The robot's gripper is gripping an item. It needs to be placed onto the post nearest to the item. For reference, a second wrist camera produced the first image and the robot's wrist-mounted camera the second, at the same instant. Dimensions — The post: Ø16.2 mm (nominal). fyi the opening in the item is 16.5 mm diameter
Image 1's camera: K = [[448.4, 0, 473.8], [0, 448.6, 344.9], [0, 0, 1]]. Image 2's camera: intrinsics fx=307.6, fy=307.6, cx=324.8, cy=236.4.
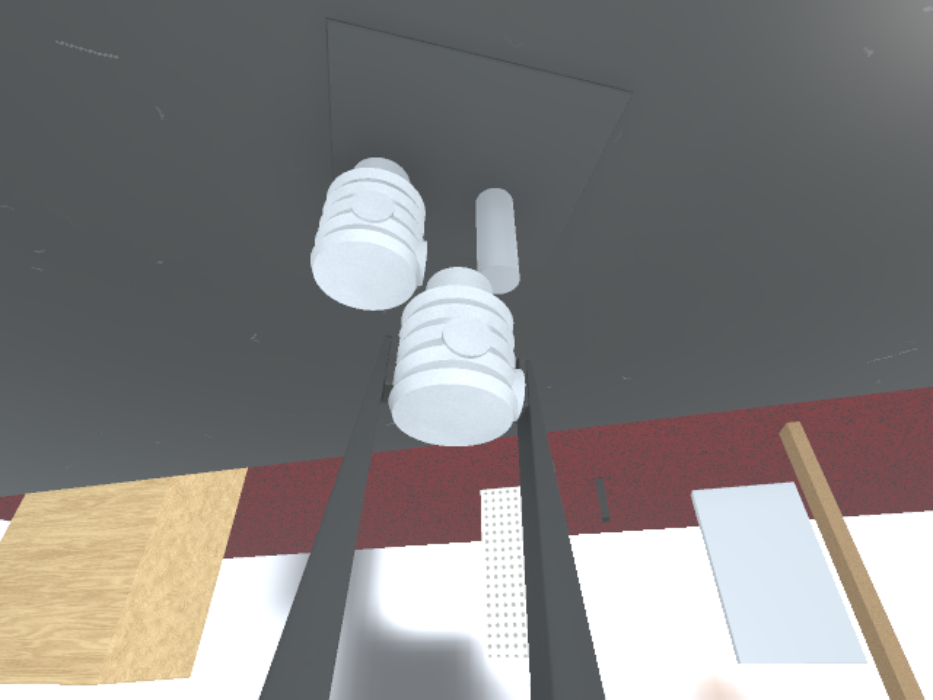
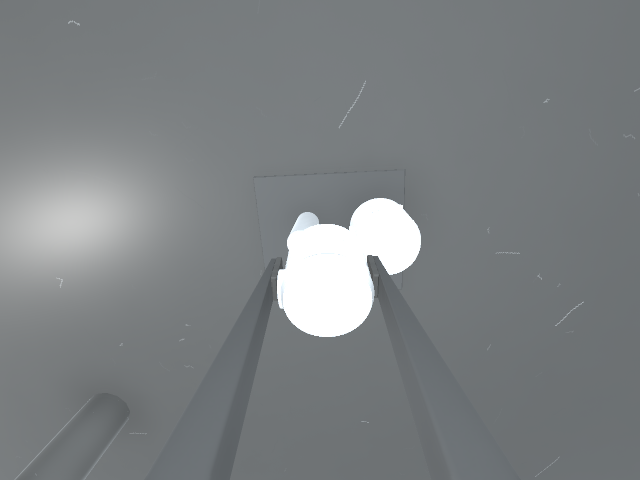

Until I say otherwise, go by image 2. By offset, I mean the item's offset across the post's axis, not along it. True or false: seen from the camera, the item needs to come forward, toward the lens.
False

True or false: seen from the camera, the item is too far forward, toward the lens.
True

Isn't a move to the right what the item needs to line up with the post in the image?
No

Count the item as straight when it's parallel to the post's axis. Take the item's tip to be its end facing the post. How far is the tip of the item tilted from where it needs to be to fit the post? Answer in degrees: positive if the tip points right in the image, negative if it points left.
-4.1°

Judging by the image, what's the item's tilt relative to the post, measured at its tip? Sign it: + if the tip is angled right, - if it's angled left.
-4.1°

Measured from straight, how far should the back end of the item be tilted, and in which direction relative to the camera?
4.3°, toward the camera

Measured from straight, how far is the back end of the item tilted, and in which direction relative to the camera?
4.3°, away from the camera

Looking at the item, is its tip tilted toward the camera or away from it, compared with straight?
toward
